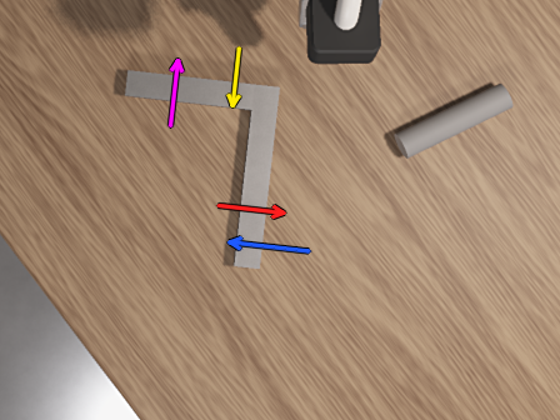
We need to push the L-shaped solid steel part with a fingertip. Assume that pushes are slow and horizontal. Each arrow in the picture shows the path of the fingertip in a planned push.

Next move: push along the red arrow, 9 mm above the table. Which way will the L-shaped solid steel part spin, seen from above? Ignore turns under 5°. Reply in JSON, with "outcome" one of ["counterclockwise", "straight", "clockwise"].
{"outcome": "counterclockwise"}
